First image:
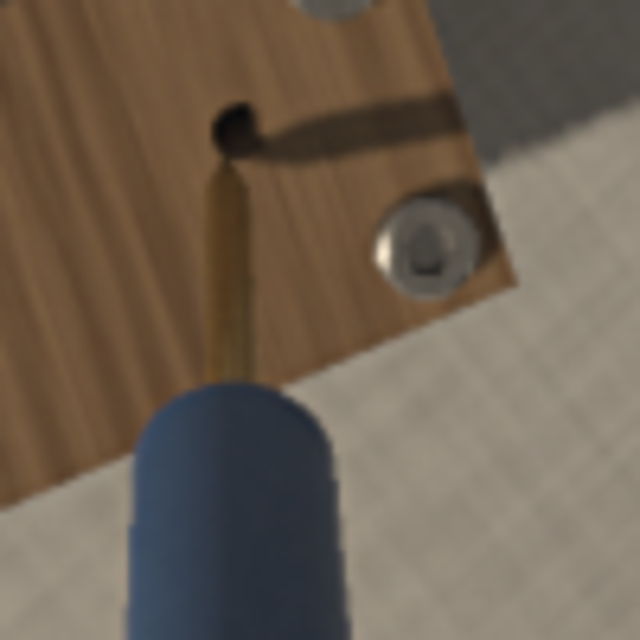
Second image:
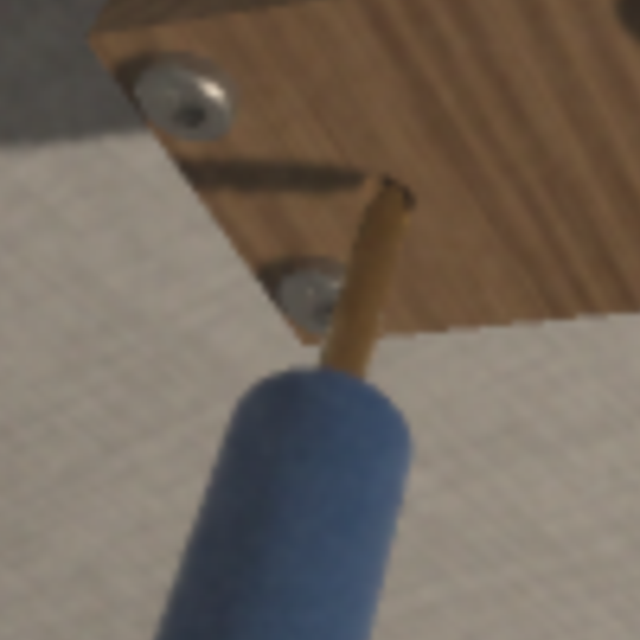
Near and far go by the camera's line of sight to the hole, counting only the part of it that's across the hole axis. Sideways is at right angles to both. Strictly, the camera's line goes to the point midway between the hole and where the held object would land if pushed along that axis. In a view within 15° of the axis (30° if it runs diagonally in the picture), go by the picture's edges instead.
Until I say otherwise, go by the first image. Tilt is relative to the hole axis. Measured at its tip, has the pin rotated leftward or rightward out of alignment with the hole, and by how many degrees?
Rightward, 12°
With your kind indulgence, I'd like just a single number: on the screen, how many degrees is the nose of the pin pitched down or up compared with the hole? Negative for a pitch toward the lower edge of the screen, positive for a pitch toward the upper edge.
+16°
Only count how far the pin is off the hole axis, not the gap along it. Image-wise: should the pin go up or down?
Up
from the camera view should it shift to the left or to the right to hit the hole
to the right
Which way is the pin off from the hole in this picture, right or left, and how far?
Left, 1.0 mm
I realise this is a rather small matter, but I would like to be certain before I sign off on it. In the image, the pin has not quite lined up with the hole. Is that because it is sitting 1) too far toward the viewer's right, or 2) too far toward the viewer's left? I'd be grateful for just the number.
2
